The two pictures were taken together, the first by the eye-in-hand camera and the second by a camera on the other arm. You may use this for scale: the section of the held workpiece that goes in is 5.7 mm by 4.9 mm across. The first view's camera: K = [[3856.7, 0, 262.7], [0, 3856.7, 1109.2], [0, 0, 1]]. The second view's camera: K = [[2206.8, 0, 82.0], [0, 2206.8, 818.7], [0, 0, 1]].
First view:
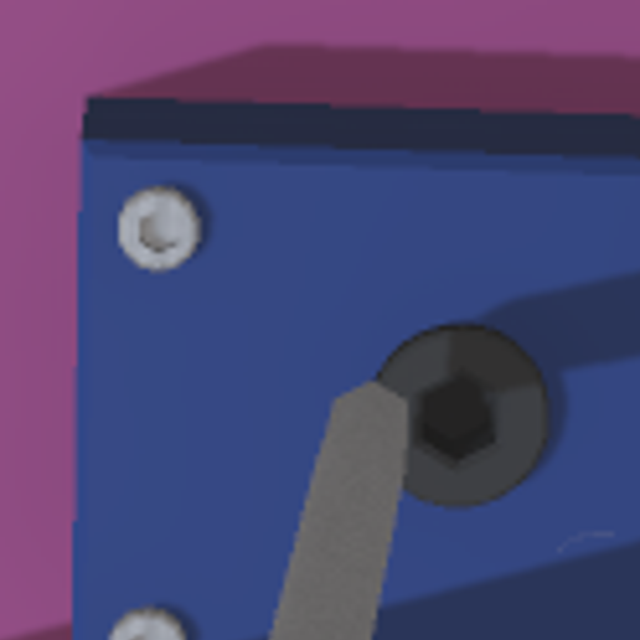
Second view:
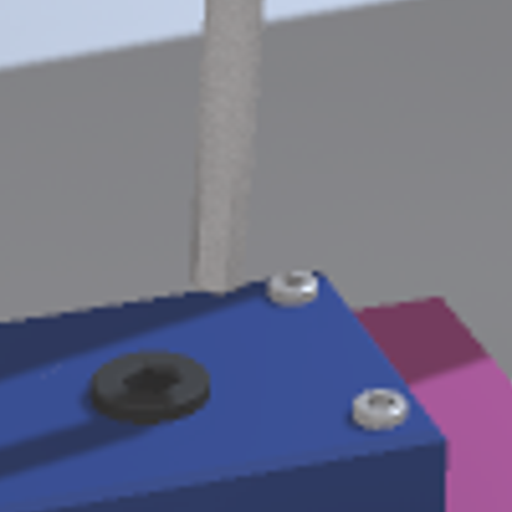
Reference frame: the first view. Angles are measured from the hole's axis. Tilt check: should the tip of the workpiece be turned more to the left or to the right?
left

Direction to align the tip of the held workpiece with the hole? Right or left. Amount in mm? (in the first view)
right, 6.7 mm

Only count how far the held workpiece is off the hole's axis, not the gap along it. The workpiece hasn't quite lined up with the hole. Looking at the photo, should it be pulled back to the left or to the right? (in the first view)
It should be pulled back to the right.

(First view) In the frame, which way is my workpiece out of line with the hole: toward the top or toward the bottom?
top

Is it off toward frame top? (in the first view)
Yes

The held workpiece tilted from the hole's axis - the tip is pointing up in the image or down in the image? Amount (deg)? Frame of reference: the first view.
up, 3°

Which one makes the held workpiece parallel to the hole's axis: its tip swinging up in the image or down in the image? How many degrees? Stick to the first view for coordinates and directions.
down, 3°
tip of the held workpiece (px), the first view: (371, 420)
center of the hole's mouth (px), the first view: (460, 420)
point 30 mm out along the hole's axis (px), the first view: (490, 539)
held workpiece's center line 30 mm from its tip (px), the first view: (336, 570)
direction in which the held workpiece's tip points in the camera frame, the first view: [0.09, -0.46, 0.88]
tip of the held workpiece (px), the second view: (215, 285)
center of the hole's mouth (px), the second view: (149, 377)
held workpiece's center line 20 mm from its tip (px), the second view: (228, 87)
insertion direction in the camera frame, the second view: [0.06, 0.77, 0.63]
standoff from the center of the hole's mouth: 10.4 mm
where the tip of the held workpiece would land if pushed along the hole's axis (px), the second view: (217, 377)
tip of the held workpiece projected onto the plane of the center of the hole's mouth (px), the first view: (364, 383)
